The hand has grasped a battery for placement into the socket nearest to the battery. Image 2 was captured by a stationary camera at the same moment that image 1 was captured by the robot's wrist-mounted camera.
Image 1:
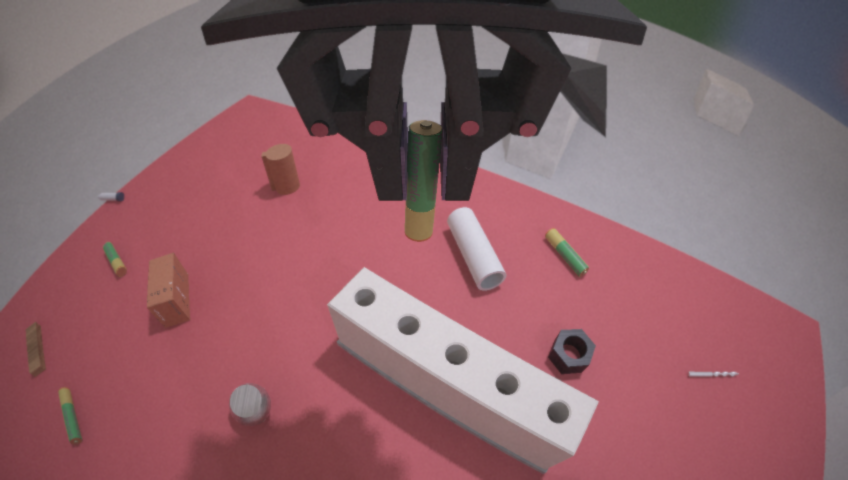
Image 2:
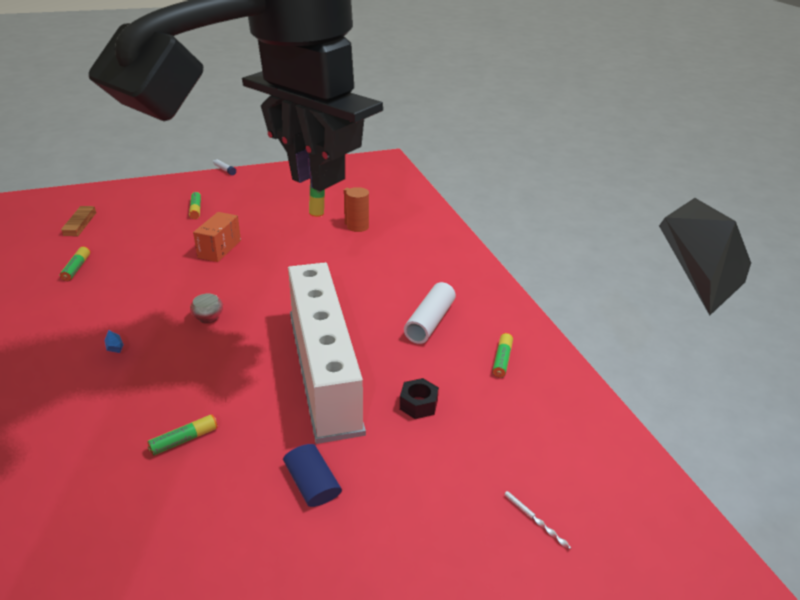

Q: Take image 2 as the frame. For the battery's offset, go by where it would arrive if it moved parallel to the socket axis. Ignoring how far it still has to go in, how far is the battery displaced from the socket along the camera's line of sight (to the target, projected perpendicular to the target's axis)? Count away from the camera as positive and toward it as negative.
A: -2.0 mm
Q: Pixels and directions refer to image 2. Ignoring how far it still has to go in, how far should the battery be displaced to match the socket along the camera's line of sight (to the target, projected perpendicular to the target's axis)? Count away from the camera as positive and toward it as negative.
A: +2.0 mm
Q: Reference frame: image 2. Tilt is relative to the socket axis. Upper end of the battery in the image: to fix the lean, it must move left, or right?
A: left
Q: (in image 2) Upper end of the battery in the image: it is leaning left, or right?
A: right
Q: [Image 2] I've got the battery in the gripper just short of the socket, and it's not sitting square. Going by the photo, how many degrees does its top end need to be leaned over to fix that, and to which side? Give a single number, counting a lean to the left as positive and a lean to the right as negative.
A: 5°
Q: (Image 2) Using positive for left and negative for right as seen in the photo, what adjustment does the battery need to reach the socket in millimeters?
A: +4.1 mm
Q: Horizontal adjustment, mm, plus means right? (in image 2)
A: -4.1 mm
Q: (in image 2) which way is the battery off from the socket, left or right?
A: right
